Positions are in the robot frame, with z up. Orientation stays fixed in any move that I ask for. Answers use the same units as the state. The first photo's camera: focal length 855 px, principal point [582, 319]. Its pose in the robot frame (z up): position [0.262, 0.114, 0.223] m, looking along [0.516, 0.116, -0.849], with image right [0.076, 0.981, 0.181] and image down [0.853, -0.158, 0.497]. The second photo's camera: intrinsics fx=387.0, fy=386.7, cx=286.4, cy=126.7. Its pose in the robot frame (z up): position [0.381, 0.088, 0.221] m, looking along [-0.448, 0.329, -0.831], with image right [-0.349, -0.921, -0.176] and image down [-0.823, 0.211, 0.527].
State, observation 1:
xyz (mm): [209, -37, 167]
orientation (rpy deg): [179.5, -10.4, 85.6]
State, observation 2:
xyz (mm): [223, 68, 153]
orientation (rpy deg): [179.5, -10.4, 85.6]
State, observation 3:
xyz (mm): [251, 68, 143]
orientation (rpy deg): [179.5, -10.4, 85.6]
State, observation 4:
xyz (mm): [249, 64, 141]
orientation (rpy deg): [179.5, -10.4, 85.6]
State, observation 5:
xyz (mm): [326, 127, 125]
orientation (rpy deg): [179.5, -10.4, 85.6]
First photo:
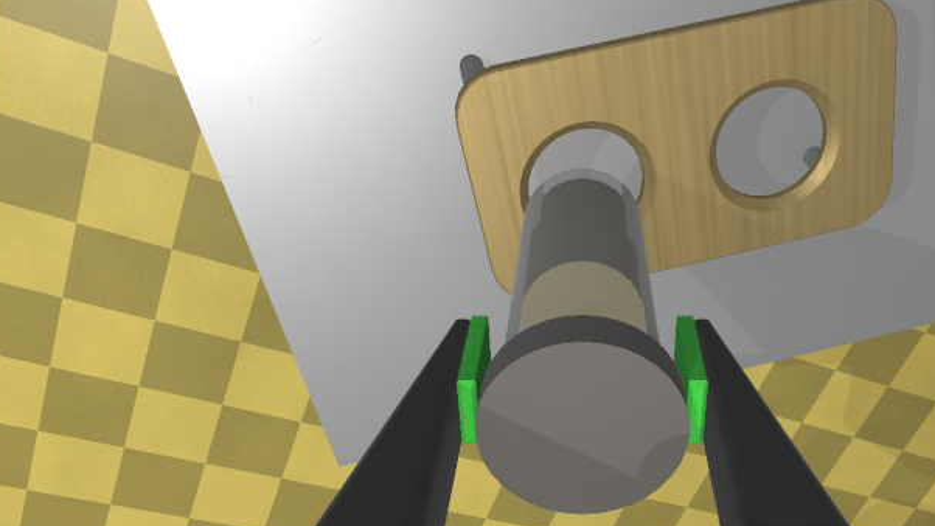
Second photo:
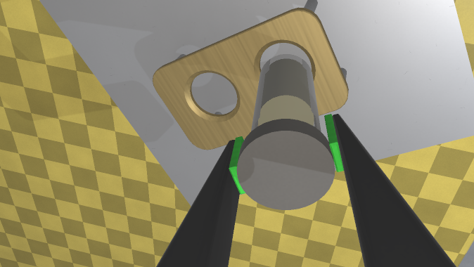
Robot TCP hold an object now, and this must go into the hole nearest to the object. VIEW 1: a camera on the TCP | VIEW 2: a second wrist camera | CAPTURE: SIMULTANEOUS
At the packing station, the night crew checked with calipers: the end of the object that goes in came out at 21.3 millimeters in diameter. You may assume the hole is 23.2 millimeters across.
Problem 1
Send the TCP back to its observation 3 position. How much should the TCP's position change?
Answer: [-75, -59, 18]
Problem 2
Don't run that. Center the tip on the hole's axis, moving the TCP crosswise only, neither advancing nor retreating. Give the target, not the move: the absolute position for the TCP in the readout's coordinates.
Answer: [325, 131, 125]
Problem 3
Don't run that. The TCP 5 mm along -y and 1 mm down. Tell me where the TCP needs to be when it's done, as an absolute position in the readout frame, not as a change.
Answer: [326, 122, 124]
